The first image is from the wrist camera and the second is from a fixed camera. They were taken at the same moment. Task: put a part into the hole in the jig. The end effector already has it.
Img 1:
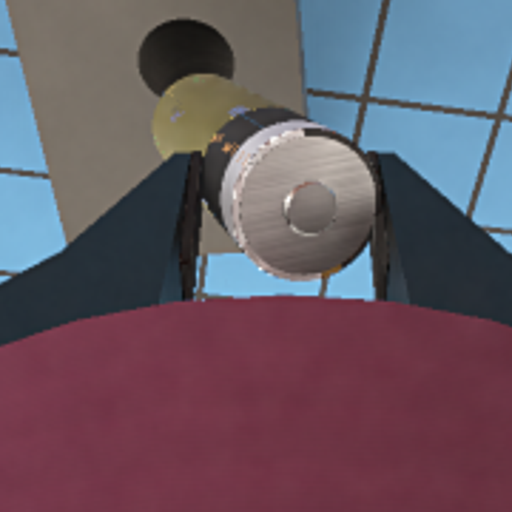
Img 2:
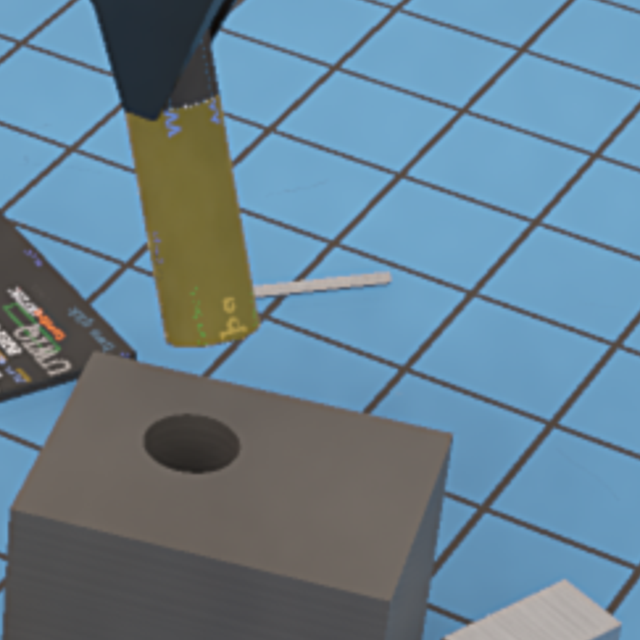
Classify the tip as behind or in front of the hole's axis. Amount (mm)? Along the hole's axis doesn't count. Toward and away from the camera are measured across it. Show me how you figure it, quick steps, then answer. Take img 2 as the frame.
Img 2: tip at x=213, y=335, hole at x=191, y=443
Img 1: tip at x=203, y=125, hole at x=186, y=63
Let g be the gap along the axis, d the offset away from img 2's camera, and s the offset to the right in img 2
s ≈ 2.1 mm
In img 2 it looks 20.9 mm out along the axis: 0.79 g + 0.61 d = 20.9
In img 1 it looks 4.9 mm across the axis (right is positive): 0.87 d + 0.49 s = 4.9
Solving: g = 23.0 mm, d = 4.4 mm
Answer: 4.4 mm behind

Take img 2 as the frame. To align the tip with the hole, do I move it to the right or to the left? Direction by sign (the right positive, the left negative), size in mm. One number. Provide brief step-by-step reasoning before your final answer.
Tip at x=213, y=335, hole at x=191, y=443
Gap along the axis ≈ 22.9 mm
Pushed straight in, it lands at x=203, y=430
Its miss has a component of 10.6 px to the right
Scale that way ≈ 5.17 px/mm
Offset = 10.6 / 5.17 = 2.1 mm
Answer: -2.1

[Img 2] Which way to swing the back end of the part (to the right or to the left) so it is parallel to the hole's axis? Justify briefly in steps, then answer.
Tip at x=213, y=335
30 mm back along its center line: x=186, y=183
If it were straight, that would be at x=226, y=204
The difference has a component of 41.9 px to the left
At about 5.36 px/mm, that's 41.9 / 5.36 = 7.8 mm
Its back end leans asin(7.8 / 30) = 15° that way, so its tip points to the right
Answer: Right

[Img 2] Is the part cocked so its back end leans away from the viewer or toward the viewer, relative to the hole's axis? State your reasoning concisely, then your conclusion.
If it were straight, the part would be seen about 54° from end-on
It's seen about 76° from end-on
Its back end leans 76 - 54 = 22° away from the viewer, so its tip points toward the viewer
Answer: Away
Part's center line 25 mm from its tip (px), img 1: x=234, y=149
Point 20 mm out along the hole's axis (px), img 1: x=177, y=114
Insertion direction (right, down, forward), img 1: [0.00, -0.56, 0.83]
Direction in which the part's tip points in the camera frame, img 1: [-0.26, -0.21, 0.94]
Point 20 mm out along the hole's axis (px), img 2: x=199, y=360
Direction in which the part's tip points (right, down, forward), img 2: [0.19, 0.96, 0.22]
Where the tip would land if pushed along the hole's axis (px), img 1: x=211, y=66
